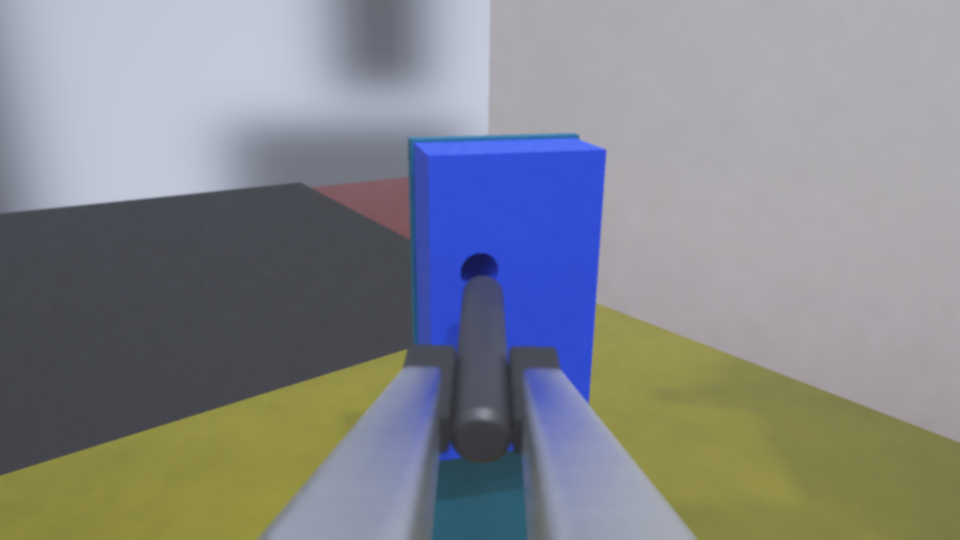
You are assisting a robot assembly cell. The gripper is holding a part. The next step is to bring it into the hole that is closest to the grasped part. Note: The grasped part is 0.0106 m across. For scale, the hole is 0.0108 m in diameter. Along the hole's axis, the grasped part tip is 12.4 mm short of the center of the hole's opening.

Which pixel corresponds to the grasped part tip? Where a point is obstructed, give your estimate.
(482, 293)
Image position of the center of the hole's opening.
(479, 271)
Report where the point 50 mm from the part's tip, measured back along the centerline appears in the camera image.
(481, 386)
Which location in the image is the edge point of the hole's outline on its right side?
(498, 270)
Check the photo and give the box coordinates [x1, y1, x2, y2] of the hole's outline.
[460, 252, 498, 290]
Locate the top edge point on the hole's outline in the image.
(479, 252)
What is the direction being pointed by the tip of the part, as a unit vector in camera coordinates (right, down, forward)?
[0.02, -0.33, 0.94]
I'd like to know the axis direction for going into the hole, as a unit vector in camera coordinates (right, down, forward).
[-0.25, -0.32, 0.91]
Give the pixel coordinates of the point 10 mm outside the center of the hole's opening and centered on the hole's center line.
(489, 283)
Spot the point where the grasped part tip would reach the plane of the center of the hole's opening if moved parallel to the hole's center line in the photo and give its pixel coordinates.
(471, 277)
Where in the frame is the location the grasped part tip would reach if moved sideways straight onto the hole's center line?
(491, 286)
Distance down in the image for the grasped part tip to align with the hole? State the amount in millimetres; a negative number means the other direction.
-1.6
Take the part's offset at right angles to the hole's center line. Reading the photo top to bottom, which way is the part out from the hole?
Toward the bottom
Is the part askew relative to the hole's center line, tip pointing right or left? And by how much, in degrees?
right, 15 deg
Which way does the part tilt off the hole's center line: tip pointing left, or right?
right
